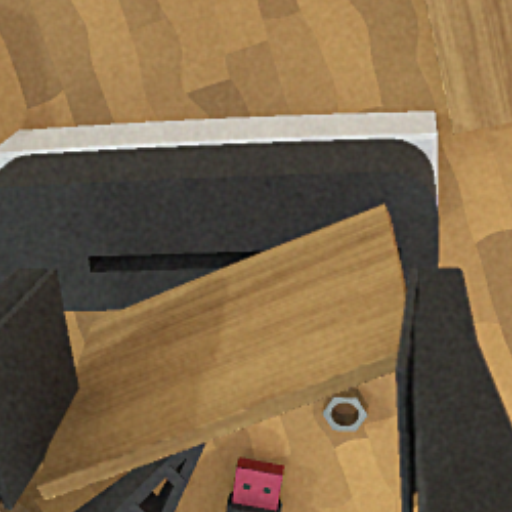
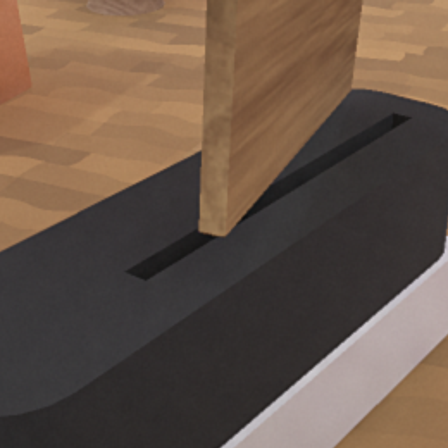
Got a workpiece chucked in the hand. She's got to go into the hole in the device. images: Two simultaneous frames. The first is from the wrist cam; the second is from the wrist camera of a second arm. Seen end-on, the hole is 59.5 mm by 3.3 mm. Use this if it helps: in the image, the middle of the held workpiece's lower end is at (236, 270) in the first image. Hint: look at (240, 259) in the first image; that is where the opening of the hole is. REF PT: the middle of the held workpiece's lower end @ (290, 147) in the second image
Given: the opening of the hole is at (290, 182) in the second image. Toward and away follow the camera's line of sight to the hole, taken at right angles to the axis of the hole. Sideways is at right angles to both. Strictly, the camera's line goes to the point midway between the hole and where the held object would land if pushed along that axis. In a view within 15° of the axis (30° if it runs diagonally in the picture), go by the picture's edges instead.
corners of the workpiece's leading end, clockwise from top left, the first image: (92, 321), (384, 203), (390, 217), (100, 333)
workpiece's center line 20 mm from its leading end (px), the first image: (229, 324)
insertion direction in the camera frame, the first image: [-0.06, -0.42, 0.91]
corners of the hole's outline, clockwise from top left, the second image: (124, 271), (393, 112), (412, 117), (146, 280)
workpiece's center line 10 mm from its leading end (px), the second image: (298, 66)
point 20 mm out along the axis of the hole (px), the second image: (291, 22)
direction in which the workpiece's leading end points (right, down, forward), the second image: [-0.10, 0.81, 0.58]
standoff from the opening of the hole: 0.0048 m
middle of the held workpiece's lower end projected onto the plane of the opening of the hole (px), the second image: (290, 182)
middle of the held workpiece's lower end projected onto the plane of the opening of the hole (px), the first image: (240, 259)

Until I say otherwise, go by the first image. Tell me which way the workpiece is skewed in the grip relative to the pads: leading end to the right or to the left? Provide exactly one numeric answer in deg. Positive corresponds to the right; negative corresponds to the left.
-9

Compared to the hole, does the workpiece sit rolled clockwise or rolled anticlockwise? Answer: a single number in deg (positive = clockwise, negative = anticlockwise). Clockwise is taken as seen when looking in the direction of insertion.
-19

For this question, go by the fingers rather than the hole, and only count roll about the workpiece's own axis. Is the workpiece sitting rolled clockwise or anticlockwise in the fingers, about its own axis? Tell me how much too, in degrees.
19° anticlockwise

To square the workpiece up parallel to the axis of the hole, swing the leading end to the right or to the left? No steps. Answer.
right

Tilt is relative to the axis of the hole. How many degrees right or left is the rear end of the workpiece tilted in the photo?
6° right.
